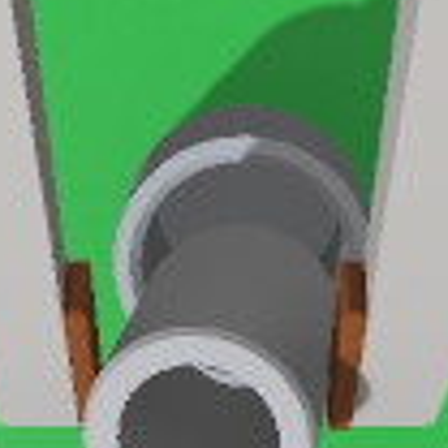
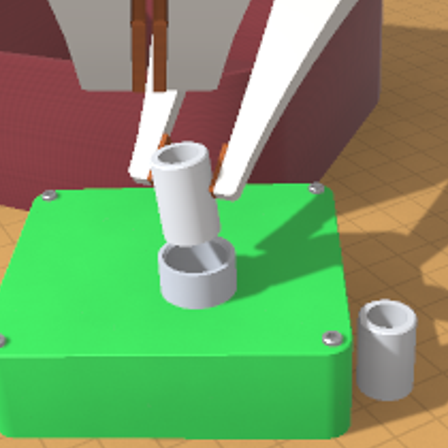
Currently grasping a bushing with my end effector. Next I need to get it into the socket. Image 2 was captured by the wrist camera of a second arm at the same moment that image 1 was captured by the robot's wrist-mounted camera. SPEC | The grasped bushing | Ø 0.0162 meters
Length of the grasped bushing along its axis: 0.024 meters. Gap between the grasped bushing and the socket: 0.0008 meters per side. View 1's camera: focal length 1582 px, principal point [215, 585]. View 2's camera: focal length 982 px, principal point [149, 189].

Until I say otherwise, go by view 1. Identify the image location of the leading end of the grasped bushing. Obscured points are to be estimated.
[242, 321]
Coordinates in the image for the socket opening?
[243, 267]
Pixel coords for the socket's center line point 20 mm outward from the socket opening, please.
[237, 351]
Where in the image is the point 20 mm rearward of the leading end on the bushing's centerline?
[206, 418]
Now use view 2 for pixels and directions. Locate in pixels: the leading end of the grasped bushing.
[192, 231]
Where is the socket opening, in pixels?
[196, 253]
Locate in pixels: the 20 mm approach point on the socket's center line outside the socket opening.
[192, 193]
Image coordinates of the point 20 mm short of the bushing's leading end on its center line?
[180, 167]
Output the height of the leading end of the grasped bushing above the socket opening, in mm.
8.7 mm
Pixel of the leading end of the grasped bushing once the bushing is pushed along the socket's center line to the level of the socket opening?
[194, 257]
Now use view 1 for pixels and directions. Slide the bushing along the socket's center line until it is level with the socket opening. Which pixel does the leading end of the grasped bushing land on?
[244, 287]
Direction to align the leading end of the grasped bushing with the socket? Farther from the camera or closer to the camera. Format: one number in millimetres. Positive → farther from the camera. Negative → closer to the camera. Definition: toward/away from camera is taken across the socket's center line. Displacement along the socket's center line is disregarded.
-1.7
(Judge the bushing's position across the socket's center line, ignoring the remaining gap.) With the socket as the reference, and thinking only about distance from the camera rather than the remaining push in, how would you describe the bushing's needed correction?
Closer to the camera
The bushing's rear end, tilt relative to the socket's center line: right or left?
left
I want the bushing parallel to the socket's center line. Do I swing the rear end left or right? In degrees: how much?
right, 6°
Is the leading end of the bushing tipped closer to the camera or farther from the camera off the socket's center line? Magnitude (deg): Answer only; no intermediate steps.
0°
